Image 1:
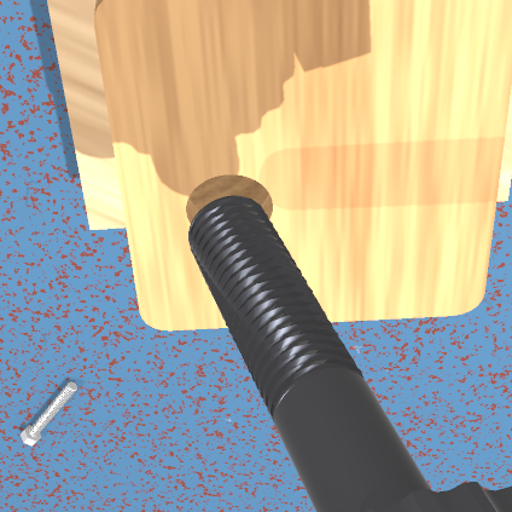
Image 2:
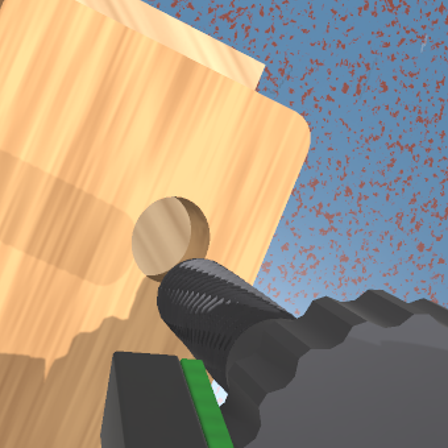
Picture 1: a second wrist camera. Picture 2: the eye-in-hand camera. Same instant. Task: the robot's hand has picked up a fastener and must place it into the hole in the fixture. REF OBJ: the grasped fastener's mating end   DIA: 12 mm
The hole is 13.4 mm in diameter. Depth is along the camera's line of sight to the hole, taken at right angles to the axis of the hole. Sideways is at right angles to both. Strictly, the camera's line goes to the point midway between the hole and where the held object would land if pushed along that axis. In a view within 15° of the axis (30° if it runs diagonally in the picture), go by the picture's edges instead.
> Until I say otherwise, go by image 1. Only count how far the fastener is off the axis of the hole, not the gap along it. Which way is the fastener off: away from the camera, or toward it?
toward

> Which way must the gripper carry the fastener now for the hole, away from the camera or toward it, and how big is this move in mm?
Away from the camera, 6.4 mm.

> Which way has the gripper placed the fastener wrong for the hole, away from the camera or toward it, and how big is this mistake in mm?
Toward the camera, 6.4 mm.

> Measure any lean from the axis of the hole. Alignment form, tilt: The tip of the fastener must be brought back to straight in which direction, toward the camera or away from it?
The tip must be brought back 6° toward the camera.

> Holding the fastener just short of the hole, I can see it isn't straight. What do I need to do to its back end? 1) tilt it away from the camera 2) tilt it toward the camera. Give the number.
1

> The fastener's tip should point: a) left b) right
b

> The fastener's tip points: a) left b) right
a

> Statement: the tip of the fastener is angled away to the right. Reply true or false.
false
